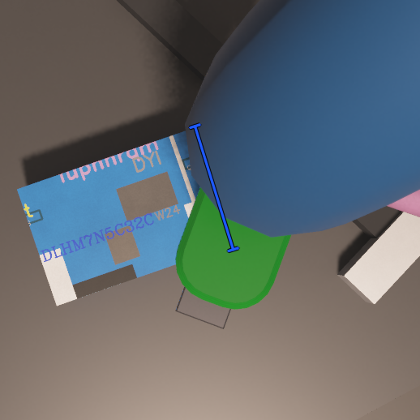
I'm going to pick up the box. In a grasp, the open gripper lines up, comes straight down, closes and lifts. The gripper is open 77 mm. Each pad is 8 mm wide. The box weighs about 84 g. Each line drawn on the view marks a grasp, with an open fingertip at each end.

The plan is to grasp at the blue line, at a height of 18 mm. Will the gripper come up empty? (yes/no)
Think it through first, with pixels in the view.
Open fingertips: (194, 126) and (233, 249)
Way in: clear.
The fingers overlap it by 23 mm from their tips.
Width at the pads: 70 mm
Once gripped, the pads press on it head-on.
Weight: about 84 g
Center of mass: (135, 215), 50 mm horizontally from the middle of where it's gripped
The pads can hold that.
Answer: no
